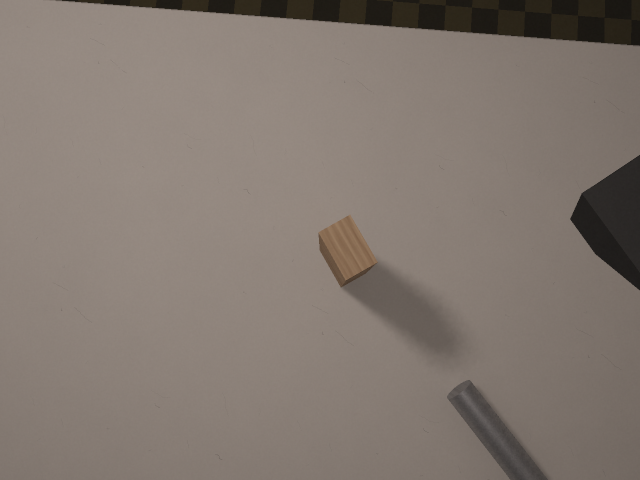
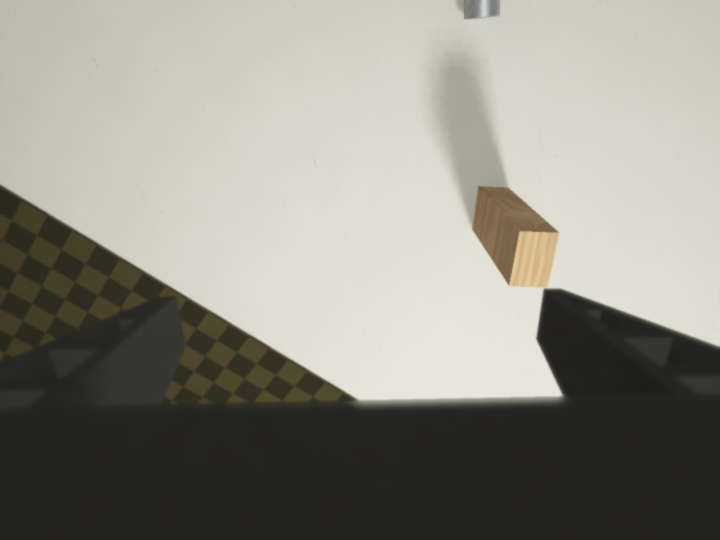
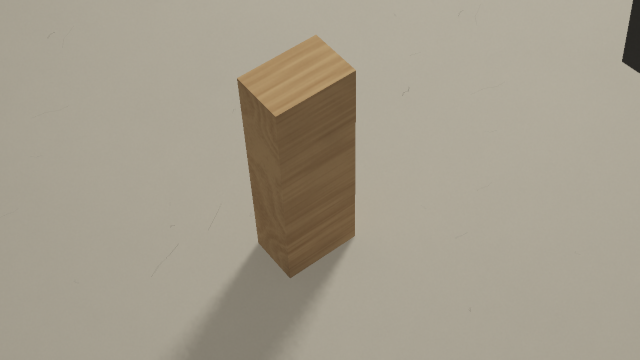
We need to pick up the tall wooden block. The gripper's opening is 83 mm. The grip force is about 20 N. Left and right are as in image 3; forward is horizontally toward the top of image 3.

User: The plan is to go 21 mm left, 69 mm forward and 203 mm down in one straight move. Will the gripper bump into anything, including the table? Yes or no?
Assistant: Yes
